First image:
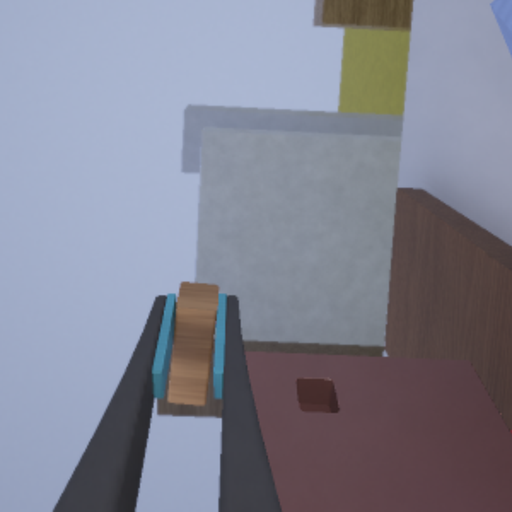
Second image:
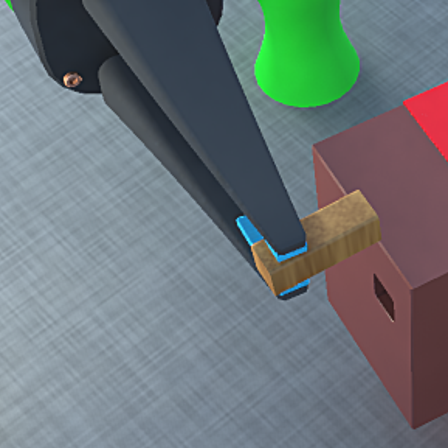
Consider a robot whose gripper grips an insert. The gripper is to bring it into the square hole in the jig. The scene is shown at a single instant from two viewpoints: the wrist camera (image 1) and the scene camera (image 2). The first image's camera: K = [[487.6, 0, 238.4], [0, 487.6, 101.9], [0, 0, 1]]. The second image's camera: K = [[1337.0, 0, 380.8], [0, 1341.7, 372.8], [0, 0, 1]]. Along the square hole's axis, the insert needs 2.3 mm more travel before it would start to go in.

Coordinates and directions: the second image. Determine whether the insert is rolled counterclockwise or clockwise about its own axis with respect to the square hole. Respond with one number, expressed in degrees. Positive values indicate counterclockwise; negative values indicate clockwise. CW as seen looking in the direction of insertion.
0
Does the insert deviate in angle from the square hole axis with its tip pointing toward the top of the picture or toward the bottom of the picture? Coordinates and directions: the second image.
up
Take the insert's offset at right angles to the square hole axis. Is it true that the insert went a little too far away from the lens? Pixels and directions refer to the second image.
No
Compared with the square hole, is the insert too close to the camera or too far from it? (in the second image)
Too close
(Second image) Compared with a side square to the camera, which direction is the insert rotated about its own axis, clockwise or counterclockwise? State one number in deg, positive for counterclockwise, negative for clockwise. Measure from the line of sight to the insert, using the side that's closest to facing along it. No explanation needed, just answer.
34
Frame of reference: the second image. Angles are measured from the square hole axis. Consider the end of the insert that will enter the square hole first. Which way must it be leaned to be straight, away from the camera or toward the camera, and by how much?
Away from the camera, 2°
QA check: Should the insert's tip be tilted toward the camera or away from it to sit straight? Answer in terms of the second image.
The tip should be tilted 2° away from the camera.
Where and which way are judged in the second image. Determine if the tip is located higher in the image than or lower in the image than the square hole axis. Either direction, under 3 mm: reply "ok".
higher
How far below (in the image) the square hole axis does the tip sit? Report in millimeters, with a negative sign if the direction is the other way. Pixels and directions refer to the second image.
-22
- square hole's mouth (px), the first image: (317, 394)
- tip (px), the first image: (188, 387)
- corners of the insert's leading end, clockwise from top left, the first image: (172, 371), (208, 374), (206, 406), (167, 402)
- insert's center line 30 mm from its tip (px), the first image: (198, 300)
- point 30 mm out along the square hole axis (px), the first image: (328, 310)
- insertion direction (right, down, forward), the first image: [-0.05, 0.96, 0.29]
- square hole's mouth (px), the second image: (383, 298)
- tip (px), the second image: (369, 214)
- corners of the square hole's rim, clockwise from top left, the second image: (373, 272), (393, 301), (394, 324), (374, 295)
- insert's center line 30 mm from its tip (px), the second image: (268, 268)
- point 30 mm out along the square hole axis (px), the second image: (290, 343)
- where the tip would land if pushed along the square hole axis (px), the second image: (377, 211)
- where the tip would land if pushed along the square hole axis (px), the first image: (188, 393)
